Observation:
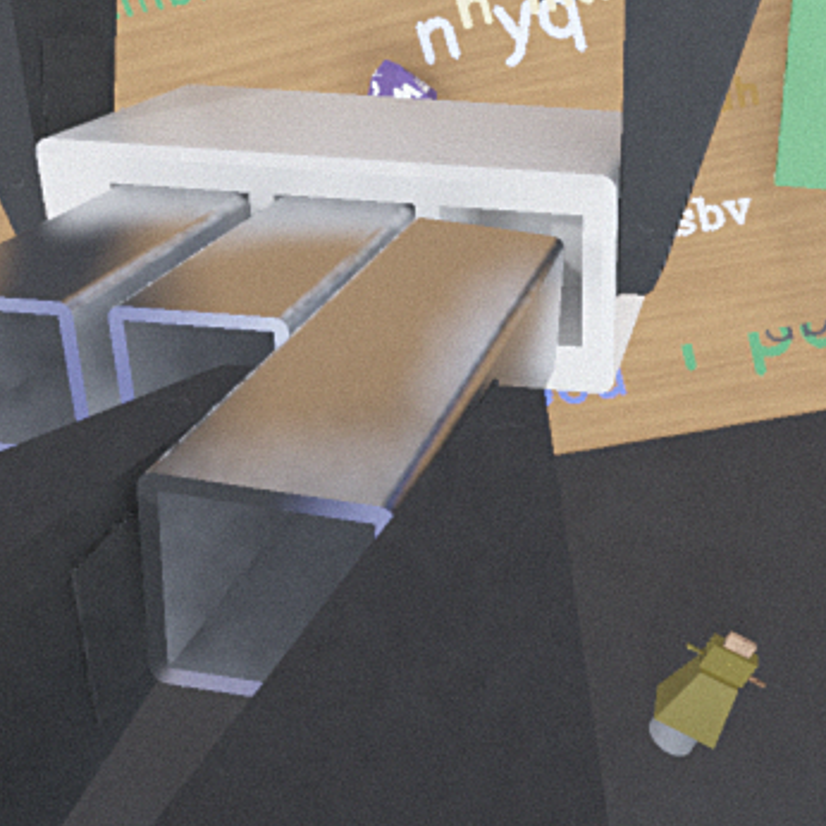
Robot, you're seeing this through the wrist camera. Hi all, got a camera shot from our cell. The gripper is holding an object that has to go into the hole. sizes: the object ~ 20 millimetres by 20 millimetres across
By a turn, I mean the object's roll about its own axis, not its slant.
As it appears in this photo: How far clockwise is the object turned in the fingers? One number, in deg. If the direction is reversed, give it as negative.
4
